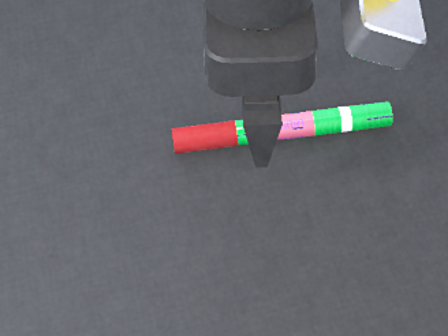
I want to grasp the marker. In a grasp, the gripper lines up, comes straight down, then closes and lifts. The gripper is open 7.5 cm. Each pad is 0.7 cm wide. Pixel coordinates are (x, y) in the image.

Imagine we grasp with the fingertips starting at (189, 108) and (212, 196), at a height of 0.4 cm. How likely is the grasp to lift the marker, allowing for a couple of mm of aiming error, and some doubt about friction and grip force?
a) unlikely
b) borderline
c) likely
c
